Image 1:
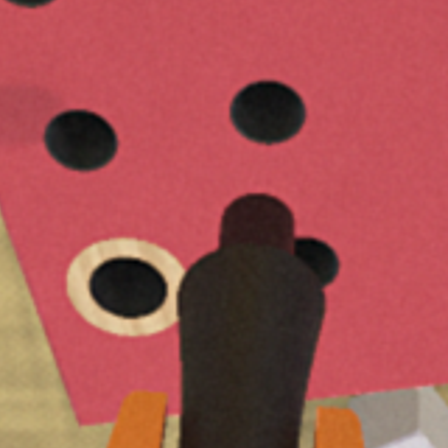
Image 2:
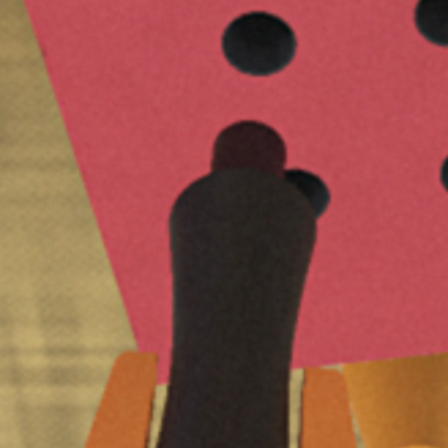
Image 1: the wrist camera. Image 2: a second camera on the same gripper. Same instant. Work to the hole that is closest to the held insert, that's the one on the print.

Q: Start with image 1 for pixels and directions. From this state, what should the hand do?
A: It's lined up and straight, so push it straight in.
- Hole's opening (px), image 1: x=267, y=112
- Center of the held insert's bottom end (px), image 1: x=258, y=221
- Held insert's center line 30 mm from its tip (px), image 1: x=243, y=394
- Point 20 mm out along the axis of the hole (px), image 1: x=259, y=206
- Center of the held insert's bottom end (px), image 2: x=249, y=149
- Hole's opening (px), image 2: x=258, y=44
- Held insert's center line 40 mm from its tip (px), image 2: x=229, y=382
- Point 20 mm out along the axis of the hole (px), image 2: x=250, y=134
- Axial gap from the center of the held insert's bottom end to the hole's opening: 23 mm
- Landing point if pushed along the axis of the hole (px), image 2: x=258, y=44
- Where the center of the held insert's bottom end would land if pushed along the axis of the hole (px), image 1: x=267, y=112
